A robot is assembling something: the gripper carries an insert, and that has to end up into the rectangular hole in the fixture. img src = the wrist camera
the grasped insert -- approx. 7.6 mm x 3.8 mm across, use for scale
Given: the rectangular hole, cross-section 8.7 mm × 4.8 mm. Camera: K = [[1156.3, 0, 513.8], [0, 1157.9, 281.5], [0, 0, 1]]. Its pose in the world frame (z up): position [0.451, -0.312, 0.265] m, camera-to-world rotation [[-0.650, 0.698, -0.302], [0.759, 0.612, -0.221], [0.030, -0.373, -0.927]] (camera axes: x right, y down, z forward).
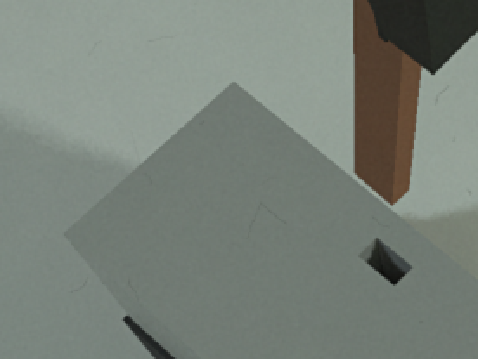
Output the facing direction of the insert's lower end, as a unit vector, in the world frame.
[0.05, -0.09, -1.00]
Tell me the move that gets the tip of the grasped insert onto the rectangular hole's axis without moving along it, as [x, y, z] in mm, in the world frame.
[0.1, -2.6, 0.0]
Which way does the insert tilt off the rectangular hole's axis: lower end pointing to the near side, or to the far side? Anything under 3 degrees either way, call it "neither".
neither
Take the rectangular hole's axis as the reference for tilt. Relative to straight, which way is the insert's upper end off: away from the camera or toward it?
Its upper end is off toward the camera.
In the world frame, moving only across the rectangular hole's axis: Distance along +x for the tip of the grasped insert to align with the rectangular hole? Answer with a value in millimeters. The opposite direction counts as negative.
+0.1
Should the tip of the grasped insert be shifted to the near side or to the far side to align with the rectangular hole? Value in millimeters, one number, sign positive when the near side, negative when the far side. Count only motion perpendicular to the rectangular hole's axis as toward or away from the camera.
-2.0
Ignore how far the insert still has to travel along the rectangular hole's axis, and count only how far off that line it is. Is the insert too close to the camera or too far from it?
Too close
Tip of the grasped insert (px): x=381, y=182
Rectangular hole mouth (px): x=385, y=261
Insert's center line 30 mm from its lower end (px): x=386, y=77
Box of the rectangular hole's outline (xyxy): [358, 237, 413, 286]
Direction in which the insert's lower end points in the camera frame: [-0.13, 0.35, 0.93]
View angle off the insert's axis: 26 degrees
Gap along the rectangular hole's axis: 34.2 mm
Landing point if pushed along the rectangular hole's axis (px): x=396, y=270
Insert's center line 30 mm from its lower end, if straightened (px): x=363, y=72
